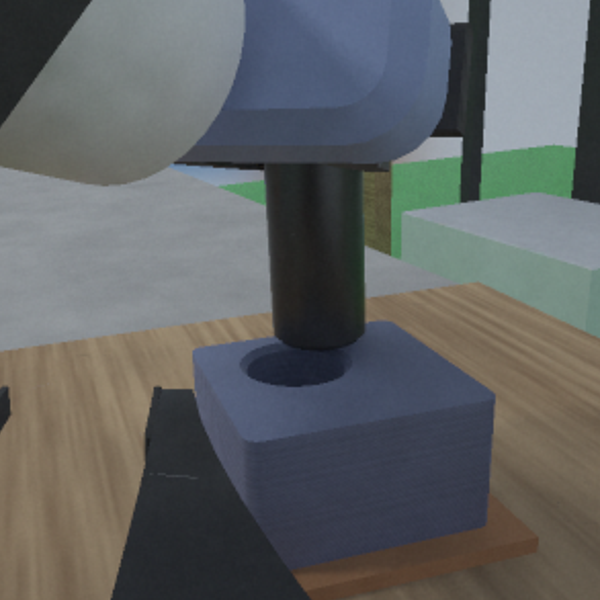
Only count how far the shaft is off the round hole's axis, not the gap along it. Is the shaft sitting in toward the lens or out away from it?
out

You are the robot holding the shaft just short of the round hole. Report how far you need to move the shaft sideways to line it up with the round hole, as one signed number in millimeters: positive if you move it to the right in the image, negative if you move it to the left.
-7.1 mm
